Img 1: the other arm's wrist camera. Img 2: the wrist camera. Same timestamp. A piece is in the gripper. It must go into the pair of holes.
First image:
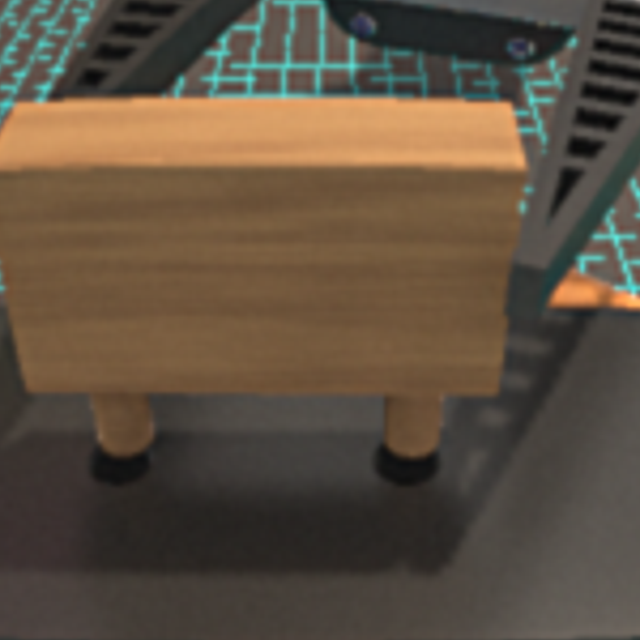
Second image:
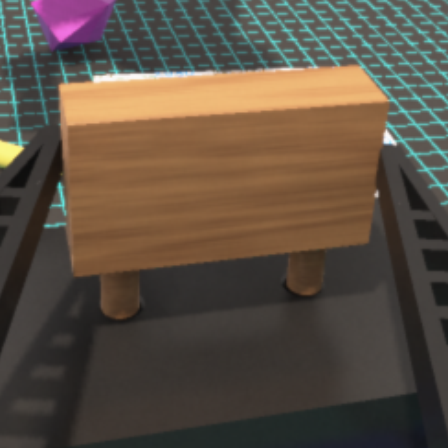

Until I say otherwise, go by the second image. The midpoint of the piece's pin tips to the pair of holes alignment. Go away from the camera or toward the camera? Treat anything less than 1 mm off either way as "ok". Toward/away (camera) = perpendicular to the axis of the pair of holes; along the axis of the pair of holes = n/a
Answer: Away

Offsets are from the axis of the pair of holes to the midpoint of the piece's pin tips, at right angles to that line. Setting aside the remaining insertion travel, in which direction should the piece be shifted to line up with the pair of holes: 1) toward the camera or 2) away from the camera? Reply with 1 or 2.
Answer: 2

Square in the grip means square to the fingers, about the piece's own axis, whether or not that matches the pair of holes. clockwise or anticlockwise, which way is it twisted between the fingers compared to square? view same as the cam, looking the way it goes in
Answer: anticlockwise

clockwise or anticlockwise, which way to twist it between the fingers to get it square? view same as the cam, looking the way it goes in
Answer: clockwise

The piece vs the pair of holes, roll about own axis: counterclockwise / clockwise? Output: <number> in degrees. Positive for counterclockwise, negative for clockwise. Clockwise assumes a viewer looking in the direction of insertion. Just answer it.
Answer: 0

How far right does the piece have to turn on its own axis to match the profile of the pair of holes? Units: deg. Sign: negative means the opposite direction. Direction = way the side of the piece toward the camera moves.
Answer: 0

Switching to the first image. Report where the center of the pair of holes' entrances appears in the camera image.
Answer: [261, 461]

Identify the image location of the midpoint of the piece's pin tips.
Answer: [267, 438]

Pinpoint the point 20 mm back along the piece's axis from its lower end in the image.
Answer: [261, 327]

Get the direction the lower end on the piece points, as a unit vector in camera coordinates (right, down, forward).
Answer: [-0.08, 0.72, 0.69]

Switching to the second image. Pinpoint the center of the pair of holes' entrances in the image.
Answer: [214, 293]

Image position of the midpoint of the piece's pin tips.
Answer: [214, 296]

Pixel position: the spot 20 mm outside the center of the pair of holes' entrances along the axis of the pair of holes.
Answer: [218, 216]

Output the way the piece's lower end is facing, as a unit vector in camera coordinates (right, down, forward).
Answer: [-0.05, 0.87, 0.50]

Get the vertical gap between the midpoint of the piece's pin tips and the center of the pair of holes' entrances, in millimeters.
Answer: 2 mm

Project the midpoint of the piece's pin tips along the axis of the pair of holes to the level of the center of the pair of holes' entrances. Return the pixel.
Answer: [214, 302]

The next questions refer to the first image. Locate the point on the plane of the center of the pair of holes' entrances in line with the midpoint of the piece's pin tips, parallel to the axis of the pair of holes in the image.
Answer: [268, 446]

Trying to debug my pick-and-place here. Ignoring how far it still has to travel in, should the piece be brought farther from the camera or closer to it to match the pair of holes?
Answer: Closer

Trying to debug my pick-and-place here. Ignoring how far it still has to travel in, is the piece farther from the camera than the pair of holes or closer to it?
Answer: Farther
